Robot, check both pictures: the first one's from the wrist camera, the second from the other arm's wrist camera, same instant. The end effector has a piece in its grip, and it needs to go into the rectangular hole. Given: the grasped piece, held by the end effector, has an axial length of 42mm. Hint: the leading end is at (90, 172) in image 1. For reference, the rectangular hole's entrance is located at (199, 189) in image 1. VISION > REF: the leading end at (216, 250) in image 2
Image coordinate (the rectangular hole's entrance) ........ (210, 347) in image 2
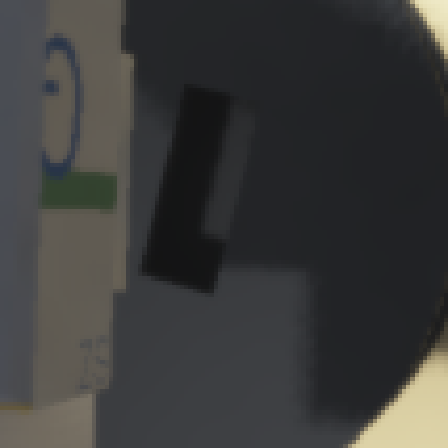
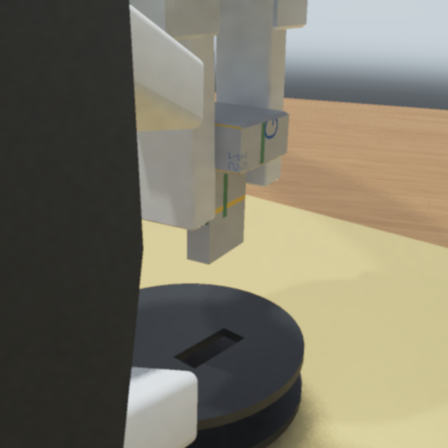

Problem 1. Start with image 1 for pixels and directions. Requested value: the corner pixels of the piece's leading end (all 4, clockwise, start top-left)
(57, 57), (133, 56), (125, 290), (48, 286)
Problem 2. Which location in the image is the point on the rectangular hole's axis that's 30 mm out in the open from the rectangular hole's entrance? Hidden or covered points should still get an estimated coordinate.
(95, 194)
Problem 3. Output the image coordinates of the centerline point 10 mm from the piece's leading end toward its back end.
(42, 167)
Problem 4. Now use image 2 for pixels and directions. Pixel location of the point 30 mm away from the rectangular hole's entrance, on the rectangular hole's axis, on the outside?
(209, 263)
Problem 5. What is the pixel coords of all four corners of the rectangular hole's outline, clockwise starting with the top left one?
(173, 357), (223, 327), (244, 337), (194, 368)
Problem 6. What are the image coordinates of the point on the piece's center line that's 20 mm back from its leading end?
(217, 186)
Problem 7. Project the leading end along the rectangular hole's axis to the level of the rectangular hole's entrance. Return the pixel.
(216, 344)
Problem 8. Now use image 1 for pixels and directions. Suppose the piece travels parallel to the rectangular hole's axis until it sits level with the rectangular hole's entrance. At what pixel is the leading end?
(208, 170)
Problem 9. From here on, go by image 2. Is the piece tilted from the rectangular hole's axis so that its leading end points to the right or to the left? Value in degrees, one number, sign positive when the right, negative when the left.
-1
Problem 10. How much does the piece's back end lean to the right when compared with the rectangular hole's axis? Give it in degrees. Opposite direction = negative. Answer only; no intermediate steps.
1
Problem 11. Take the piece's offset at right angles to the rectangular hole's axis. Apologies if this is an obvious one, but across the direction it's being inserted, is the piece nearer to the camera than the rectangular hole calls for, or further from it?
further
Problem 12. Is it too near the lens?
No
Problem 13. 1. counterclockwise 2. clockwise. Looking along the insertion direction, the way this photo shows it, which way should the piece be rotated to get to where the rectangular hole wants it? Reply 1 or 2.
2
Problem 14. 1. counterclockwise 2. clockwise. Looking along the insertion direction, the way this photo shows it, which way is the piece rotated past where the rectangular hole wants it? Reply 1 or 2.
1
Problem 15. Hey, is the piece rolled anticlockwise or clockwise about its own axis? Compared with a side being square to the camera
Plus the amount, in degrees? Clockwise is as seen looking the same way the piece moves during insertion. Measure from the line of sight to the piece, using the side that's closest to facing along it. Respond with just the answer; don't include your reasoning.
30 degrees clockwise
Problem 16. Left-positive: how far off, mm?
-2.1 mm
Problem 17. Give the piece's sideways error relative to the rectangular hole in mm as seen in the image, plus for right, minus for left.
+2.1 mm
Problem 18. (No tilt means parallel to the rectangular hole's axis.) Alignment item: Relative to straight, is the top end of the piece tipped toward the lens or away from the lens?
The top end is tipped 2° away from the lens.
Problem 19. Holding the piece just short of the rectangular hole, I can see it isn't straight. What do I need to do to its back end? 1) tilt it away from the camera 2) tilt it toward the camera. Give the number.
2
